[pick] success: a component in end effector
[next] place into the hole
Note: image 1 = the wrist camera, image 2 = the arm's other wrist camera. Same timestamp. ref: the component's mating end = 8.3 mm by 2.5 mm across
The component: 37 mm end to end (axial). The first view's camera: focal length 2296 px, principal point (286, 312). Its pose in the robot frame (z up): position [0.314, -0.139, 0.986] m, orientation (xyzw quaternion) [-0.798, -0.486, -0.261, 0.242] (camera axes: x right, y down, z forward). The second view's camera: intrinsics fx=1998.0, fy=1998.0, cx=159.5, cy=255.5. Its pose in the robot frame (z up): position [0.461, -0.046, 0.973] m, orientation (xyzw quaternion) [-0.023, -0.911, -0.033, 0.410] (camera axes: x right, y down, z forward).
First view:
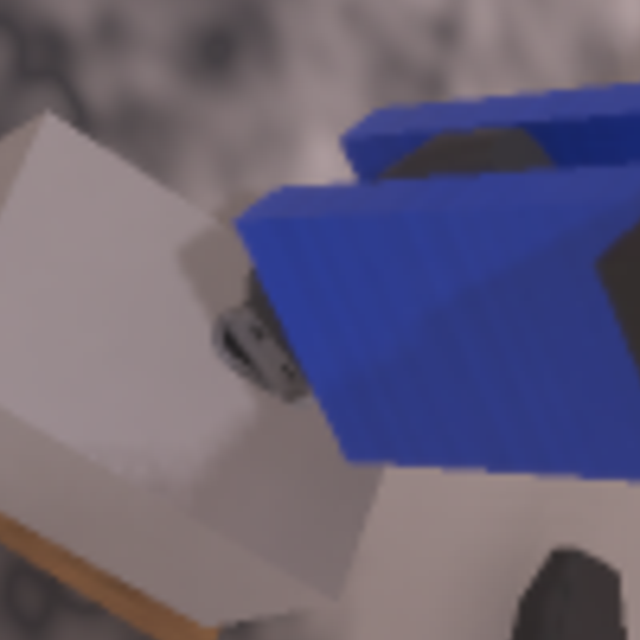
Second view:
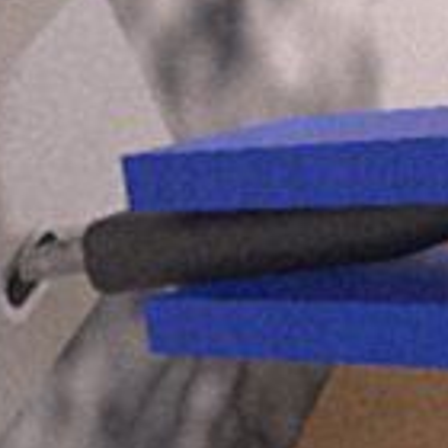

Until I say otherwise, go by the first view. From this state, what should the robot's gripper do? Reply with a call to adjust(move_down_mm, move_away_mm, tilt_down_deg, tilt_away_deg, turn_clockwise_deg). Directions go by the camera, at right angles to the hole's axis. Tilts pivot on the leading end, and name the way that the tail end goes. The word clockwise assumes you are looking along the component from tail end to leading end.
adjust(0.4, 0.7, 6, 5, -27)
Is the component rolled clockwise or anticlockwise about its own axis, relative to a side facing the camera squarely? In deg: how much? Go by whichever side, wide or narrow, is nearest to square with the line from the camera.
6.4° anticlockwise
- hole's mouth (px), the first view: (269, 359)
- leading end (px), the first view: (265, 356)
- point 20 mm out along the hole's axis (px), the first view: (430, 302)
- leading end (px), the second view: (42, 260)
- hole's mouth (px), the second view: (32, 269)
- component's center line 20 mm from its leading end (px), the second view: (264, 230)
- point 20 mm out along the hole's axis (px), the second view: (240, 257)
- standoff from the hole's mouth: 0.7 mm
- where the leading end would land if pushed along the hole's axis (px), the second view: (35, 261)
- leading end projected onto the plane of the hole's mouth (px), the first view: (260, 357)
